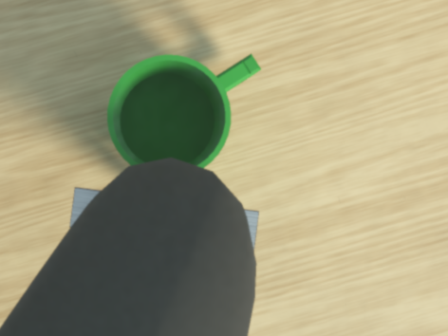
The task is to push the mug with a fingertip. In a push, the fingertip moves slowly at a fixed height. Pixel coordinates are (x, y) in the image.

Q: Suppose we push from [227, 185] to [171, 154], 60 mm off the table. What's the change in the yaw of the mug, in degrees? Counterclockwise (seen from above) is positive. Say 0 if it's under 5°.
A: -27

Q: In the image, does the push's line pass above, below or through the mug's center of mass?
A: Below it

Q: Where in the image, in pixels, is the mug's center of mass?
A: [175, 114]
